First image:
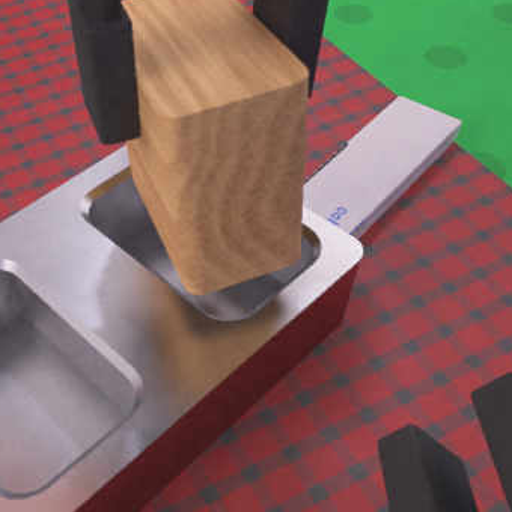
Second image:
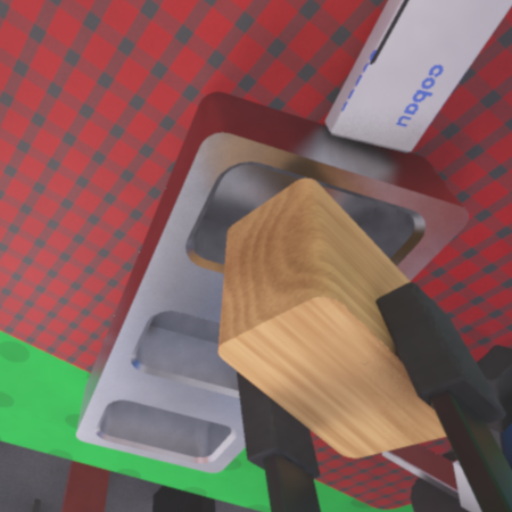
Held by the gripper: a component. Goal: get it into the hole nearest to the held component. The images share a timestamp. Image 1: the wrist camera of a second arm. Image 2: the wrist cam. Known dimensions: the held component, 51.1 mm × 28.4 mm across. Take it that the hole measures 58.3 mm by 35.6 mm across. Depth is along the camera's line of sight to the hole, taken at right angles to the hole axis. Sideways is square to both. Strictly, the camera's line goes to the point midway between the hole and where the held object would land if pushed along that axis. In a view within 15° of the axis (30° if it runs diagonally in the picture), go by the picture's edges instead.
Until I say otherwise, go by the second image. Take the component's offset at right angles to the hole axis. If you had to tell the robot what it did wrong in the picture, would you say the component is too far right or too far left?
I'd say it's too far right.

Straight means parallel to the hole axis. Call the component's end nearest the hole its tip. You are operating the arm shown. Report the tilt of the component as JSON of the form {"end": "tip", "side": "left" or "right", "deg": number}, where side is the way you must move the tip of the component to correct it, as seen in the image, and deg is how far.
{"end": "tip", "side": "left", "deg": 5}

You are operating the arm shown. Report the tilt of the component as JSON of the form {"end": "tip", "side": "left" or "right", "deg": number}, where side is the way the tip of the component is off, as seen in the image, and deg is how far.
{"end": "tip", "side": "right", "deg": 5}

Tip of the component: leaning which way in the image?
Right

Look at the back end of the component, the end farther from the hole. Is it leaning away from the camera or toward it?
Toward it

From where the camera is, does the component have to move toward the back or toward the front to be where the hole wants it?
front

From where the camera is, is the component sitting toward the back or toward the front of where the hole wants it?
back

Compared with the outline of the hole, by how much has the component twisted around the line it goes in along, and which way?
Clockwise, 25°.
